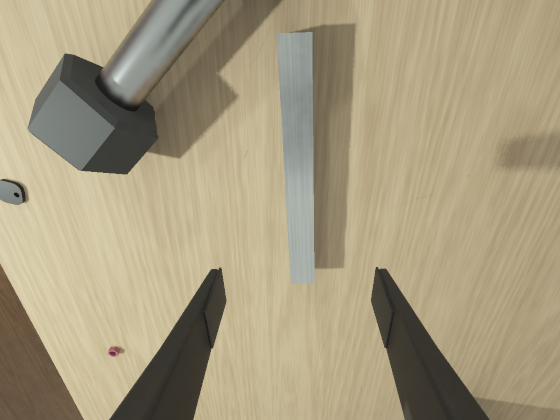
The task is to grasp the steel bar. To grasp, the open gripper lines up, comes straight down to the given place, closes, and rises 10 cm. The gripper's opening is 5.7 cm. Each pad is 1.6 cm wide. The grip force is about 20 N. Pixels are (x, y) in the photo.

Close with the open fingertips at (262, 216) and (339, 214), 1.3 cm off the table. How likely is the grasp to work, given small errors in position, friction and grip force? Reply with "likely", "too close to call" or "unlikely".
likely
